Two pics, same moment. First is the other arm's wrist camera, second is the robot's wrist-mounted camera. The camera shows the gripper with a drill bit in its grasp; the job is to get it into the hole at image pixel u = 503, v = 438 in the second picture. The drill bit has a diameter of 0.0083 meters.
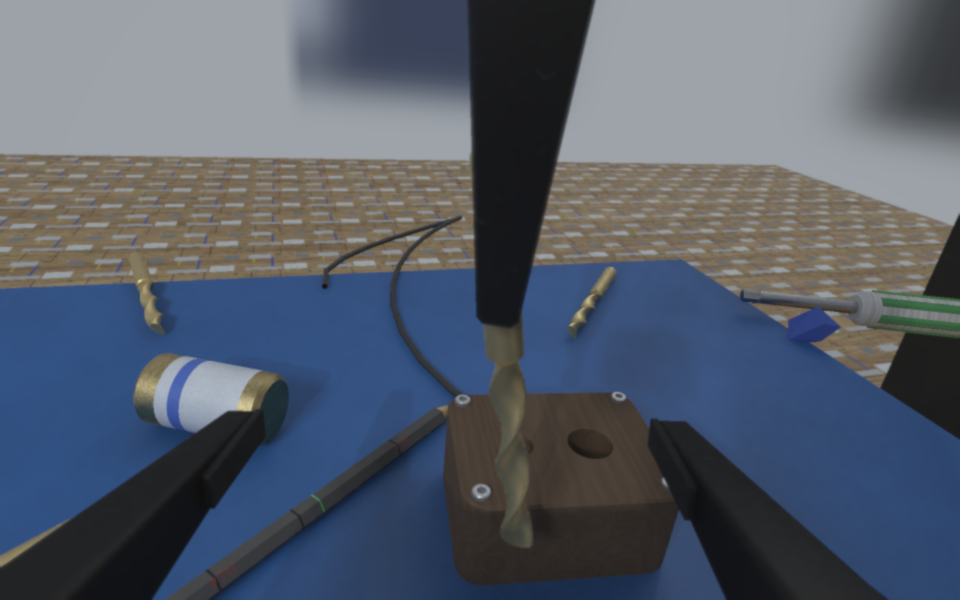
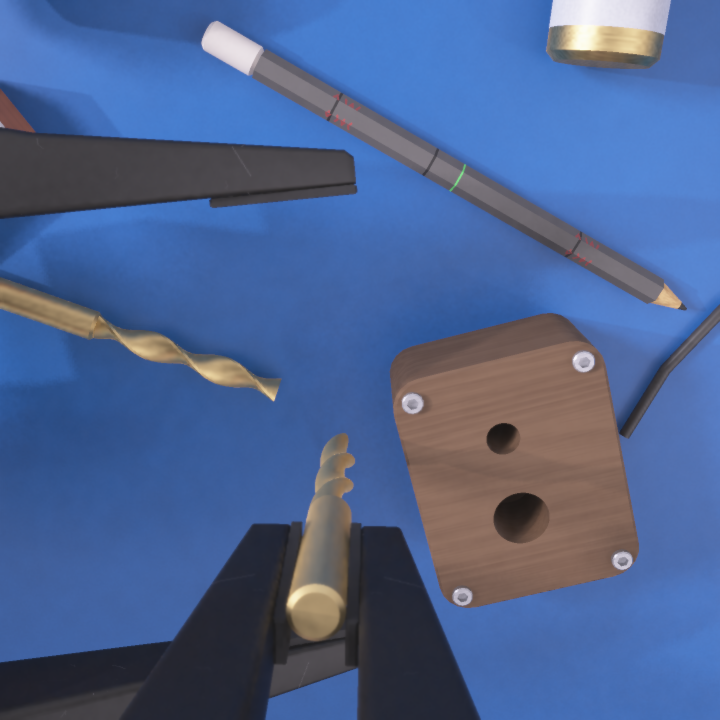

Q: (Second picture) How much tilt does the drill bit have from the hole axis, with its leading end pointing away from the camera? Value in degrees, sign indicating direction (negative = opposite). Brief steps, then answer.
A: Leading end at (339, 447)
50 mm back along its center line: (330, 509)
If it were straight, that would be at (332, 546)
The difference has a component of 36.1 px nearer to the camera
At about 4.66 px/mm, that's 36.1 / 4.66 = 7.7 mm
Its tail end leans asin(7.7 / 50) = 9° that way, so its leading end points further from the camera
So: +9
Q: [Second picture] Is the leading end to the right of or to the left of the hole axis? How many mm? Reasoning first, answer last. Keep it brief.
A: Leading end at (339, 447), hole at (503, 438)
Gap along the axis ≈ 4.5 mm
Pushed straight in, it lands at (340, 441)
Its miss has a component of 161.2 px to the left
Scale that way ≈ 3.89 px/mm
Offset = 161.2 / 3.89 = 41.4 mm
So: 41.4 mm left
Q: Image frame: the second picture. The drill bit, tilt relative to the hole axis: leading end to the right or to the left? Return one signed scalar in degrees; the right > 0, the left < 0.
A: -1
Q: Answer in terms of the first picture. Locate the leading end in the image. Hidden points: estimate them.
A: (516, 540)
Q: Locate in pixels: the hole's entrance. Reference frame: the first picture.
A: (520, 445)
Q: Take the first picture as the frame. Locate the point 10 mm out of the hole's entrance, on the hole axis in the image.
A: (523, 420)
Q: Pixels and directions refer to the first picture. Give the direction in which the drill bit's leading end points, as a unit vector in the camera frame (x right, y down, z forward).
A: [0.07, 0.90, 0.42]
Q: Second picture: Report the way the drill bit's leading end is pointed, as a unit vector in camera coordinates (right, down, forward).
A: [0.01, -0.13, 0.99]
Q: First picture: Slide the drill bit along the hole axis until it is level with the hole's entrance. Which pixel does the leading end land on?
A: (515, 553)
